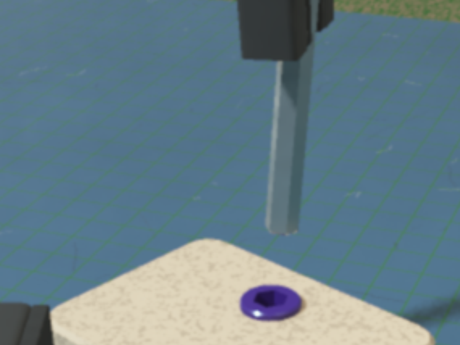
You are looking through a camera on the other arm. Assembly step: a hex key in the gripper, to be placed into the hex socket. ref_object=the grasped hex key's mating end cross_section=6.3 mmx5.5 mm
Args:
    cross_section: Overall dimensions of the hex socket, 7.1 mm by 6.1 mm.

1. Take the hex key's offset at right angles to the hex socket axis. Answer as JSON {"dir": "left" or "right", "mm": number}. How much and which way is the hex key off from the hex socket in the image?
{"dir": "right", "mm": 2.2}
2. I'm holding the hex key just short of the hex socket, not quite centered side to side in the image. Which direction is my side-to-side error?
Rightward.
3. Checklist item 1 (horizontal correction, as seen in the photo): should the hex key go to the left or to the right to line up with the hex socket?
Left
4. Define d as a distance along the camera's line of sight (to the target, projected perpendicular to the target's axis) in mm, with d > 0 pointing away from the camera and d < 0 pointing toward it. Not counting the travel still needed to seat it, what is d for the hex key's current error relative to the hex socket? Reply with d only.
-2.2
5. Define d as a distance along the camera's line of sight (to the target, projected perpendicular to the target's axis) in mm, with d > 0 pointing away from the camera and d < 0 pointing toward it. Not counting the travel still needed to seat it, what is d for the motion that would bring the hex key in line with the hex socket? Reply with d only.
2.2
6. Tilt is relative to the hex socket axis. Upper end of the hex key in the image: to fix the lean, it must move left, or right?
left
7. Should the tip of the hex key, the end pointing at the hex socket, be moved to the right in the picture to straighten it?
Yes
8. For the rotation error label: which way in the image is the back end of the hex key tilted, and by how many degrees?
Right, 5°
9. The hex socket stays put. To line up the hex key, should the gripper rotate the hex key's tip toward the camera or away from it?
Rotate the tip 5° away from the camera.
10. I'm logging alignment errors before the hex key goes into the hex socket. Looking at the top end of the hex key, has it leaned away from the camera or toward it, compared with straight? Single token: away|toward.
away
